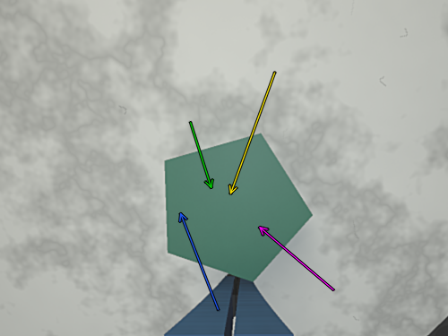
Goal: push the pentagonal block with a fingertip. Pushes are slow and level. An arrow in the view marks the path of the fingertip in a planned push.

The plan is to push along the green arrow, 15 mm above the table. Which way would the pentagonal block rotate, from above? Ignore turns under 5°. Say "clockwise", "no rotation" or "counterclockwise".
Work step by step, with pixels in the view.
The push goes from (190, 122) to (211, 187).
In the view, it goes mostly down.
The center of mass is at (234, 200).
The push's line passes left of the center of mass.
Pushing down, left of the center of mass, turns it counterclockwise.
Answer: counterclockwise
